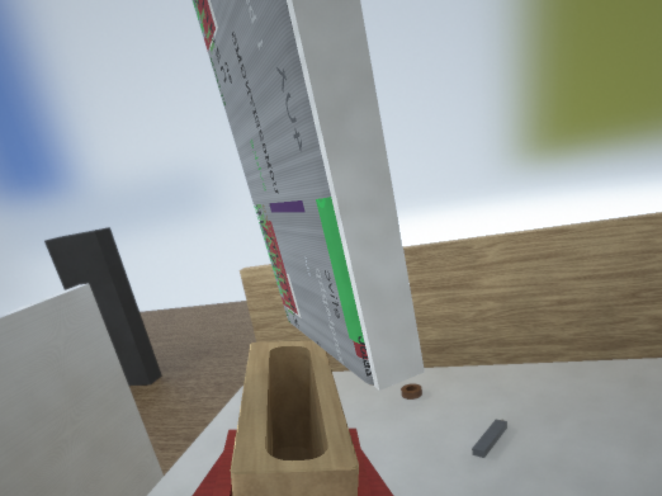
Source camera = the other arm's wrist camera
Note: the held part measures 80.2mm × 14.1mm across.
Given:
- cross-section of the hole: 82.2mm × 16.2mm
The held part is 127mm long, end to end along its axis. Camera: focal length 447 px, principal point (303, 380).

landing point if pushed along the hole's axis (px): (338, 386)
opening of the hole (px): (292, 388)
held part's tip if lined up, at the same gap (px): (291, 341)
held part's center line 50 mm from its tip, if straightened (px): (343, 163)
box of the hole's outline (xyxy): [266, 346, 327, 460]
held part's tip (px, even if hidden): (339, 338)
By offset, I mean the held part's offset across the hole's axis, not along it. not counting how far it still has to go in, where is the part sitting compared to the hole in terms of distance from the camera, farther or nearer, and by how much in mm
farther, 2 mm
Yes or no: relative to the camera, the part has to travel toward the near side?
Yes
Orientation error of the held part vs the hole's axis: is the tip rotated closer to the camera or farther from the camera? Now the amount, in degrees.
farther, 1 degree
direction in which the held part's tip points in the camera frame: [0.26, 0.87, 0.41]
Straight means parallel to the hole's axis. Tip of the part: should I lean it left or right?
Left.
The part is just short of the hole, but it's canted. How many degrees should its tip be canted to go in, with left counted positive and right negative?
+15°
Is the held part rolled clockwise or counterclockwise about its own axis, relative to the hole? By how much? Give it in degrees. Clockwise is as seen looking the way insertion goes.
counterclockwise, 15 degrees
